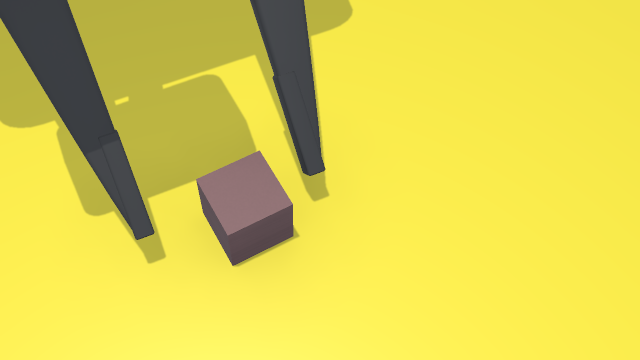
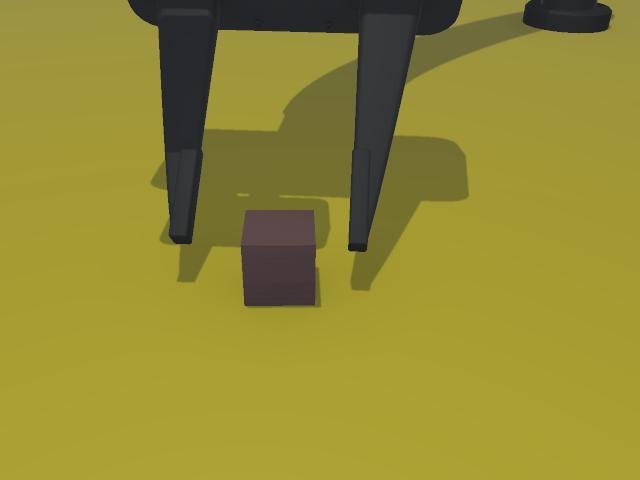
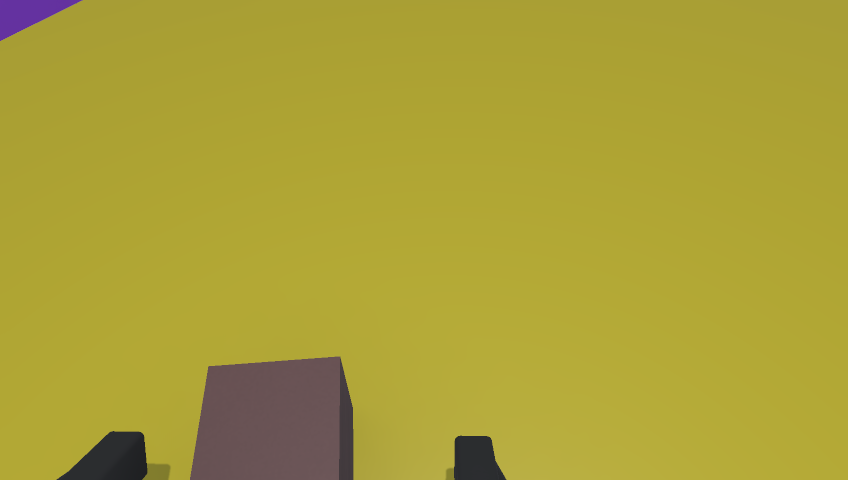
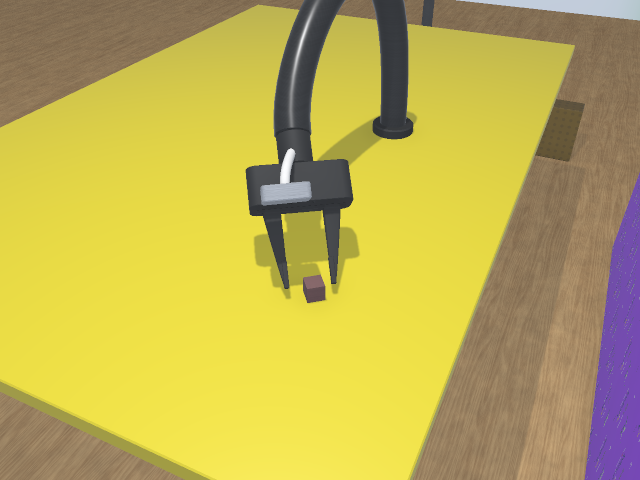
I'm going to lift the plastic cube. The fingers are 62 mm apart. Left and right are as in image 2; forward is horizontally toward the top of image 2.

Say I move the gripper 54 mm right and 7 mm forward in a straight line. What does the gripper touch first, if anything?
The plastic cube
